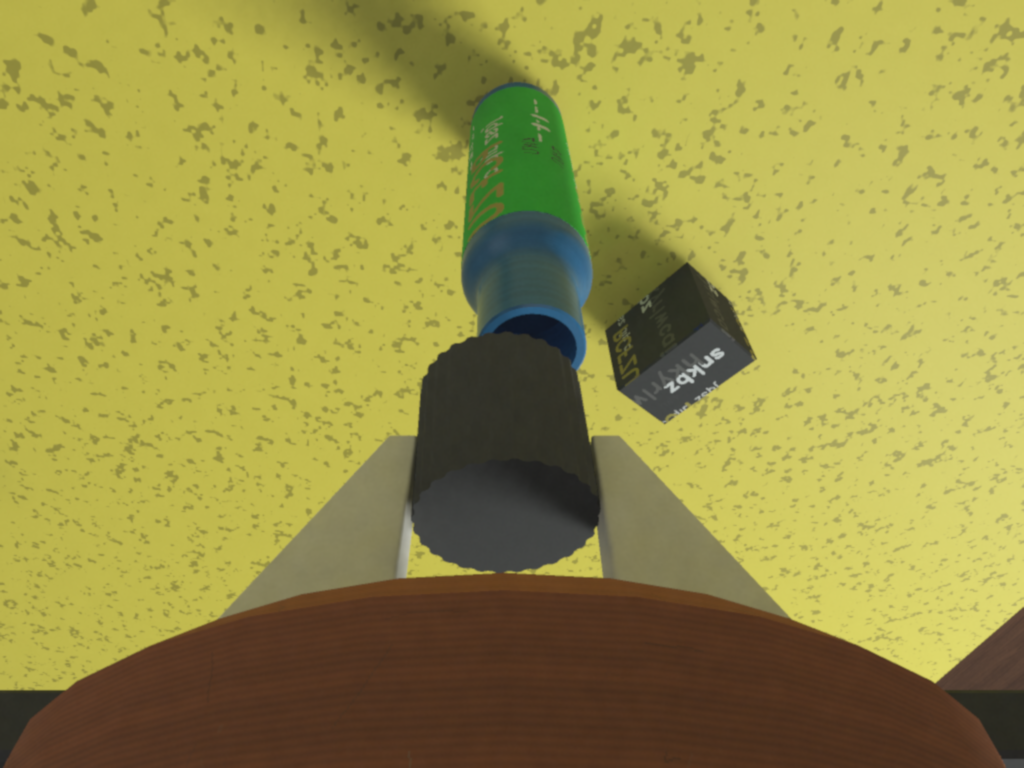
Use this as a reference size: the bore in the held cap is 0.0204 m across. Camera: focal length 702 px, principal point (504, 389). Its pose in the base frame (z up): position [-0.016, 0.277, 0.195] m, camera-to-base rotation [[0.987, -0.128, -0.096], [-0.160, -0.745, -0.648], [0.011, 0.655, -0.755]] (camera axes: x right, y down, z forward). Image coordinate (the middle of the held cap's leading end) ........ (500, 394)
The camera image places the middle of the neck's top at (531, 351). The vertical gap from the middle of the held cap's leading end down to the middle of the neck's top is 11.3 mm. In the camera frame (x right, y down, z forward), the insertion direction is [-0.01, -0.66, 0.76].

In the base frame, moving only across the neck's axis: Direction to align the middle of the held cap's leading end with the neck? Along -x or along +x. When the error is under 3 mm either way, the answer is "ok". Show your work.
Move right ≈ 5.3 mm, along [0.99, -0.12, 0.00]
Move to the far side ≈ 0.4 mm, along [-0.12, -0.99, 0.00]
x: 5.3 × 0.99 + 0.4 × -0.12 = 5.2 mm
=> +x

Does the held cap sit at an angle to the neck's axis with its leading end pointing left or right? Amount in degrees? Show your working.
Leading end at (500, 394)
20 mm back along its center line: (505, 494)
If it were straight, that would be at (501, 490)
The difference has a component of 3.4 px right
At about 7.3 px/mm, that's 3.4 / 7.3 = 0.5 mm
Its tail end leans asin(0.5 / 20) = 1° that way, so its leading end points left
=> left, 1 deg

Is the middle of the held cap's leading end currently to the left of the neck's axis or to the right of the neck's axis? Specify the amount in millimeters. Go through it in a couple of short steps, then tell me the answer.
Leading end at (500, 394), neck at (531, 351)
Gap along the axis ≈ 11.3 mm
Pushed straight on, it lands at (500, 350)
Its miss has a component of 31.3 px left
Scale that way ≈ 5.87 px/mm
Offset = 31.3 / 5.87 = 5.3 mm
=> left, 5.3 mm

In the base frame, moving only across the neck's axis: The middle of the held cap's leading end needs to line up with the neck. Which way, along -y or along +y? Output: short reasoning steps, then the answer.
Move right ≈ 5.3 mm, along [0.99, -0.12, 0.00]
Move to the far side ≈ 0.4 mm, along [-0.12, -0.99, 0.00]
y: 5.3 × -0.12 + 0.4 × -0.99 = -1.0 mm
=> -y

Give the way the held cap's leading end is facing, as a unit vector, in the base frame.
[-0.02, 0.04, -1.00]

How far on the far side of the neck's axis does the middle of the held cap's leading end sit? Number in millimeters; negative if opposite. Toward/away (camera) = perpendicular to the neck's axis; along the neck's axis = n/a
-0.4

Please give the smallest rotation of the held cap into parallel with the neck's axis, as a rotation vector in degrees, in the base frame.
[-3, -1, 0]

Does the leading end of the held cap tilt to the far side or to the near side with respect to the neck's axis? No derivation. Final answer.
near side
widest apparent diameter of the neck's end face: 110 px
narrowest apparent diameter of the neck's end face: 87 px
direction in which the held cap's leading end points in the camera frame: [-0.04, -0.69, 0.73]
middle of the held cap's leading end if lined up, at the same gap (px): (534, 394)
